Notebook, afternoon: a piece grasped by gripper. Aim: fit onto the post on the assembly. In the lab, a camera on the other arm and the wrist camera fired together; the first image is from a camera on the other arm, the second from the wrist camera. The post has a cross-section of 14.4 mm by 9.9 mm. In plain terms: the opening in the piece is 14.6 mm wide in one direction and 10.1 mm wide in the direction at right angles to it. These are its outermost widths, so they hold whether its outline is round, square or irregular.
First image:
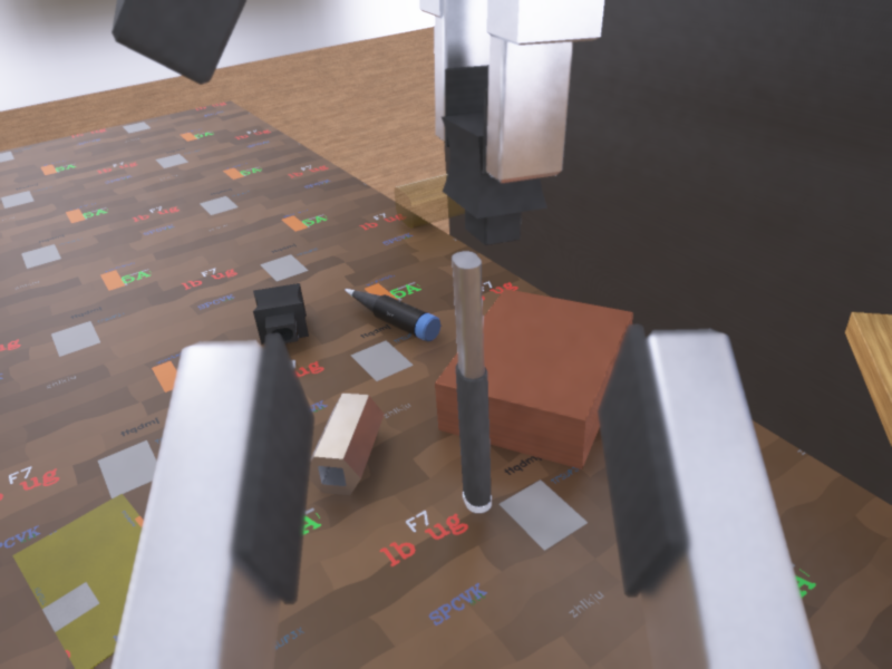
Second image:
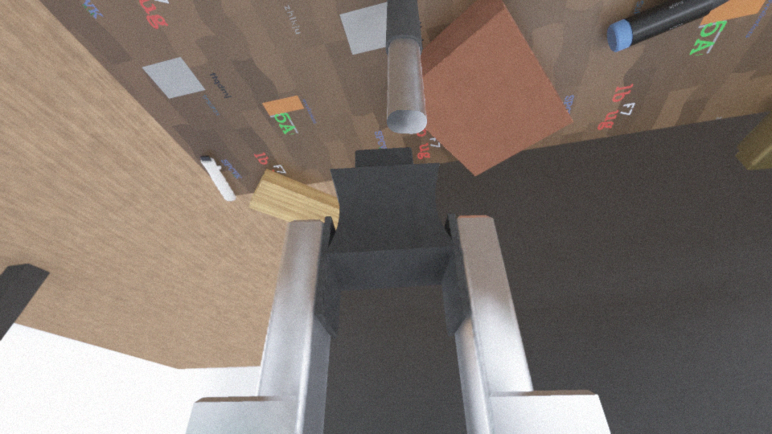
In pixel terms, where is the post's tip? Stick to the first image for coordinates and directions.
(466, 259)

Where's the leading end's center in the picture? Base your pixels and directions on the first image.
(492, 234)

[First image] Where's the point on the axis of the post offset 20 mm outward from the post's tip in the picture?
(464, 212)

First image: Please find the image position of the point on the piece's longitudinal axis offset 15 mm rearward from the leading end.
(493, 195)

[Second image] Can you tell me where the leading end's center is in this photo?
(383, 162)

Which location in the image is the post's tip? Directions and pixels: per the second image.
(406, 122)

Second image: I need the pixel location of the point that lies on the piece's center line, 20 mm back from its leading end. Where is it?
(387, 210)

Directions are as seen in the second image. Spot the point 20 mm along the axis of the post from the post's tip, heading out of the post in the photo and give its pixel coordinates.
(408, 161)

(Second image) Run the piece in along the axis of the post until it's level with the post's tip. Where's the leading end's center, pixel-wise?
(384, 138)

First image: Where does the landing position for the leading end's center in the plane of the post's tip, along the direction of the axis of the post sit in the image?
(492, 264)

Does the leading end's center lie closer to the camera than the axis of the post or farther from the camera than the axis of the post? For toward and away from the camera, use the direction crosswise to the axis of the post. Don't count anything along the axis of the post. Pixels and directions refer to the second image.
farther

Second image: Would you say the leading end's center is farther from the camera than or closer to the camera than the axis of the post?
farther

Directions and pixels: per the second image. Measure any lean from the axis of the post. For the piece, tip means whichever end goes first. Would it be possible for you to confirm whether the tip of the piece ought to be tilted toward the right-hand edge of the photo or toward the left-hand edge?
It ought to be tilted toward the right-hand edge.

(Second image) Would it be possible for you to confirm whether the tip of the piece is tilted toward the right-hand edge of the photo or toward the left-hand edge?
It is tilted toward the left-hand edge.

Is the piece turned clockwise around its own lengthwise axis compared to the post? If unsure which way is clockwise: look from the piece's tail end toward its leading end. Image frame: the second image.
no

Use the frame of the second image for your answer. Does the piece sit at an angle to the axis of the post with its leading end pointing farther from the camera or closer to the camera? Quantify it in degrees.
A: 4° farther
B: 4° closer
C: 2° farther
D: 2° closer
B

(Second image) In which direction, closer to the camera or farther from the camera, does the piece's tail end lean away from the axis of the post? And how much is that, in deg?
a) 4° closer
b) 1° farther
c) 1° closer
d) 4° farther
d

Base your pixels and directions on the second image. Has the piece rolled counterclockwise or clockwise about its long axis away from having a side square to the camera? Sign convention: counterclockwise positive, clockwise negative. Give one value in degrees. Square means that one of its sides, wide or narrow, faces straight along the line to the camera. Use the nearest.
-1

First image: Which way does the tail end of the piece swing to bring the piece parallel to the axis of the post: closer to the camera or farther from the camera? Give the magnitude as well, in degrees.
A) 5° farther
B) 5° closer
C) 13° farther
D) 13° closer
B
